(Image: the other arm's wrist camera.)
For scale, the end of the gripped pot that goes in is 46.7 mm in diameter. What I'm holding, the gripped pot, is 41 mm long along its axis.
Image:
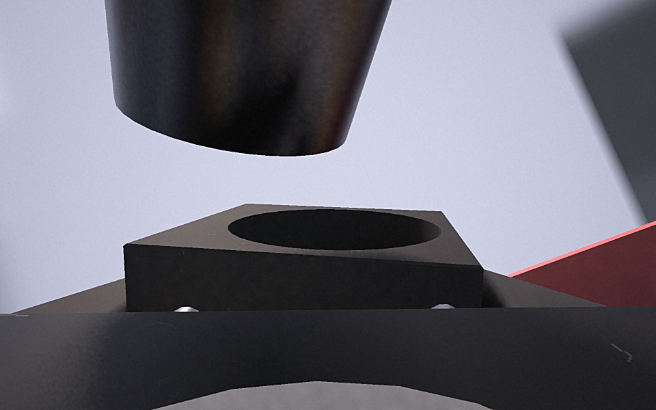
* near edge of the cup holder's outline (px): (349, 250)
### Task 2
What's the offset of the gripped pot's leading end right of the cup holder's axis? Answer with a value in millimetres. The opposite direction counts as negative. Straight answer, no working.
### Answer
-21.5
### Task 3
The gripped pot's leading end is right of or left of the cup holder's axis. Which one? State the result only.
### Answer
left
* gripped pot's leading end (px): (239, 111)
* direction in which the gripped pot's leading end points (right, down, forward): [-0.22, 0.86, 0.45]
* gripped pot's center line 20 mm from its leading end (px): (252, 8)
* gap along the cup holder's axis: 26.1 mm
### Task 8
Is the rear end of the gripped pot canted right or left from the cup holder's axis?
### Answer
right
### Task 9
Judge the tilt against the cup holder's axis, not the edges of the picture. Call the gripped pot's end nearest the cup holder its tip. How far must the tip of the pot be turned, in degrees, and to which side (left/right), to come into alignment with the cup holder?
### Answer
10 degrees, right
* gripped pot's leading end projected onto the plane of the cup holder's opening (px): (241, 232)
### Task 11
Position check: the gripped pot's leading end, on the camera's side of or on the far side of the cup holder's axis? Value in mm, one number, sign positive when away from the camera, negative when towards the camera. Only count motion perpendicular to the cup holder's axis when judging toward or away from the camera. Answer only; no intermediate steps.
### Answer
-9.2
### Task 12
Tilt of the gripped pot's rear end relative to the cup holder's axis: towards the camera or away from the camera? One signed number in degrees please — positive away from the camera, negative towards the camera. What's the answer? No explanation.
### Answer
-21
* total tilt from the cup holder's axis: 23°
